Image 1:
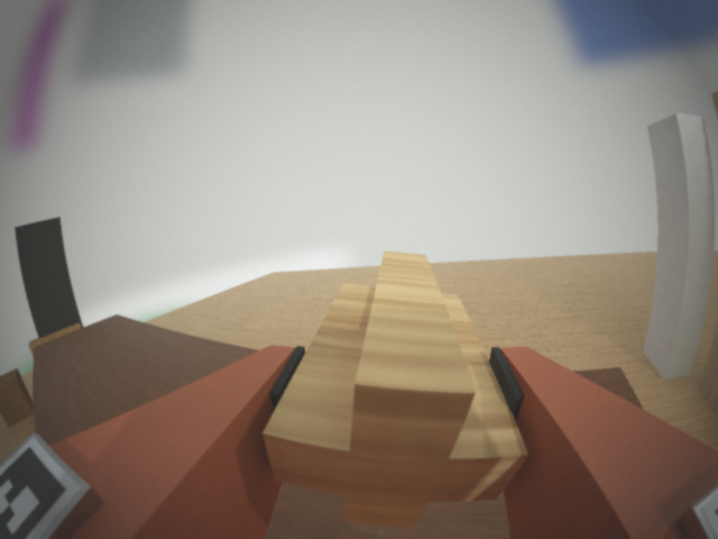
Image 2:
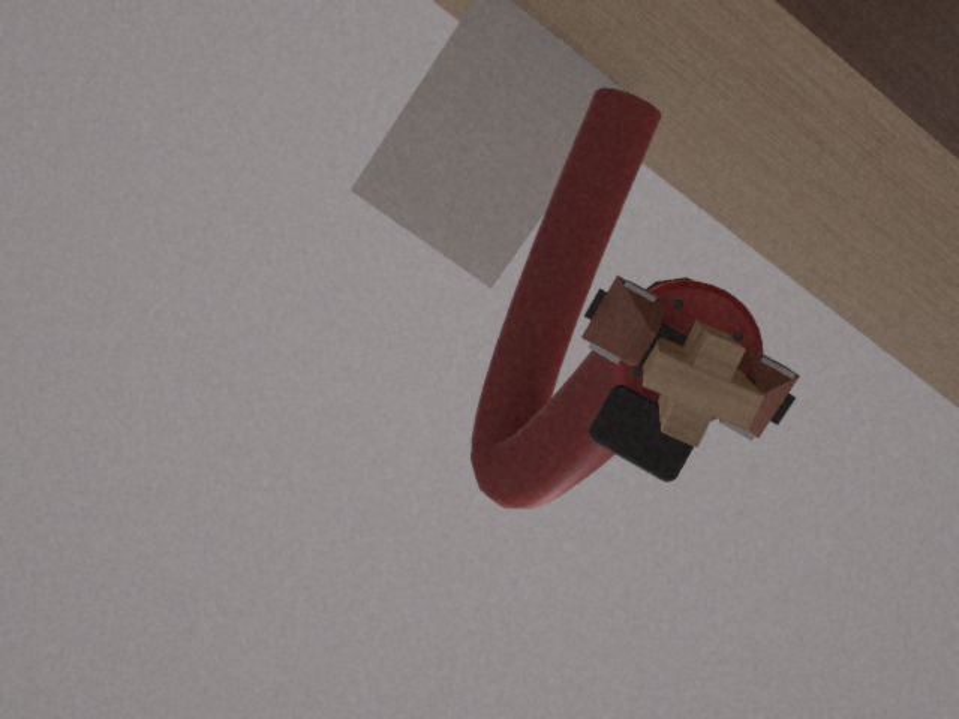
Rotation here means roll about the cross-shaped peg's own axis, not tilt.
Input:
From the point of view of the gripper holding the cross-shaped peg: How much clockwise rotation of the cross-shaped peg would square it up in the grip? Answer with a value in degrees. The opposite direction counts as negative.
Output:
-6.3
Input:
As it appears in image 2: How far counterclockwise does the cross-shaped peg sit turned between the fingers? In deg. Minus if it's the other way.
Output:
6.3
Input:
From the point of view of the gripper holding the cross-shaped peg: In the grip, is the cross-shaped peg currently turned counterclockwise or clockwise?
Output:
clockwise
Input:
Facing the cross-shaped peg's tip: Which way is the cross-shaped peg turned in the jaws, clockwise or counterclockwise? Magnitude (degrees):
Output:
counterclockwise, 6.3°
